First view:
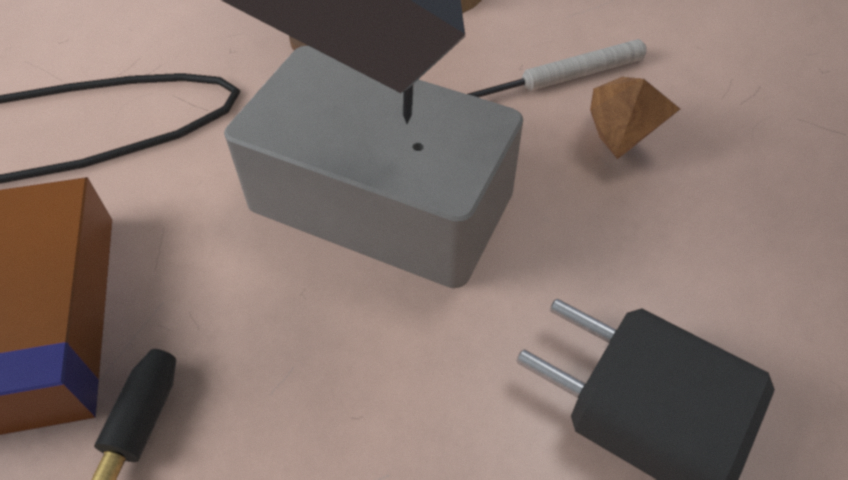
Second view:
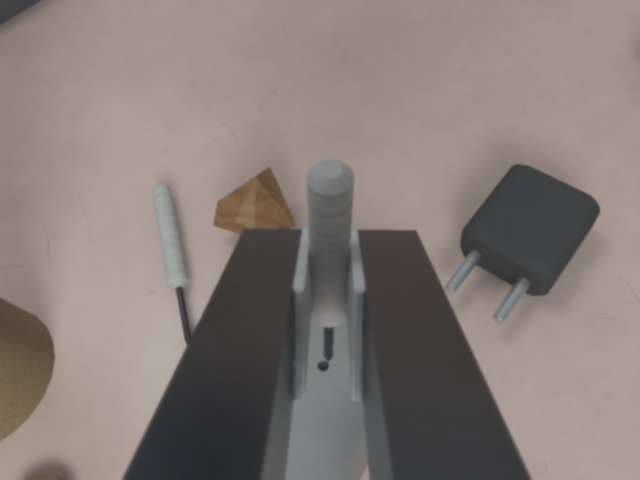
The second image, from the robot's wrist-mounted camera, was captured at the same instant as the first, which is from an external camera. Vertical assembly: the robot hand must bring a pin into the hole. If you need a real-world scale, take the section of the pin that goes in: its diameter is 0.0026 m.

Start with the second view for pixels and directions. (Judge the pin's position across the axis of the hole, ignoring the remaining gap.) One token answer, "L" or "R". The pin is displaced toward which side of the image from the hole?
R
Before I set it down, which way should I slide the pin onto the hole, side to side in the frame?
Left
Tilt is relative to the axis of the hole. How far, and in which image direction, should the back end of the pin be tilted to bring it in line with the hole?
6° to the left
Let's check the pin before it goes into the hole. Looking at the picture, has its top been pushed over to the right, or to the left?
Right
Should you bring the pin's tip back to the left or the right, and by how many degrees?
The right, 6°
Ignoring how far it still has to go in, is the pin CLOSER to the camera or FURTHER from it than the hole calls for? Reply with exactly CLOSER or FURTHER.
CLOSER
